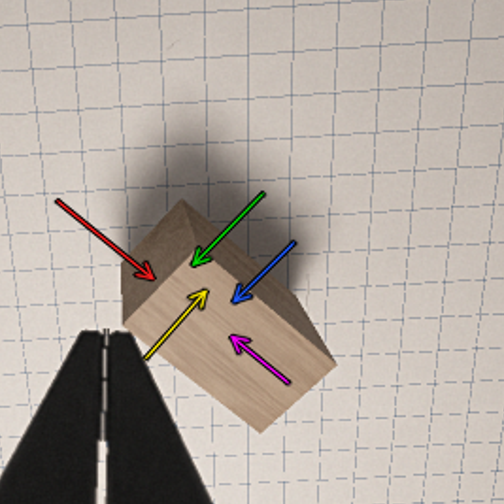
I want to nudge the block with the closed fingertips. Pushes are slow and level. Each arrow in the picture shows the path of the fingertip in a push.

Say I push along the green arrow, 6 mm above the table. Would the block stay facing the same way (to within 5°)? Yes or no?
No
